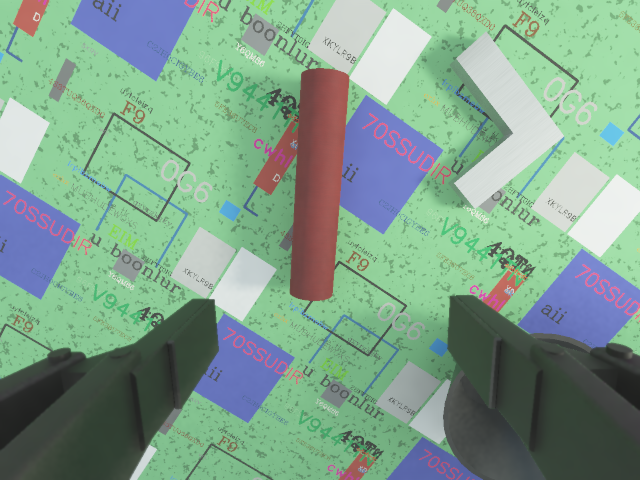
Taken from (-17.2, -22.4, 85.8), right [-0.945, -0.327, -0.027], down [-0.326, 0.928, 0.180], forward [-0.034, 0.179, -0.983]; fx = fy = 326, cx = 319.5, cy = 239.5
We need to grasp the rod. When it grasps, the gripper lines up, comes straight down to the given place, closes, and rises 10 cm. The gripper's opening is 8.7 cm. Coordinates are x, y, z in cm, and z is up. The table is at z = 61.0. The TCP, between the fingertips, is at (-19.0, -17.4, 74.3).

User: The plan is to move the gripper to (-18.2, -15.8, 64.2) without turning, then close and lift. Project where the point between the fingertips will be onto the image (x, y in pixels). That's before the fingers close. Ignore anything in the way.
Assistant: (311, 277)

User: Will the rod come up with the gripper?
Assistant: No
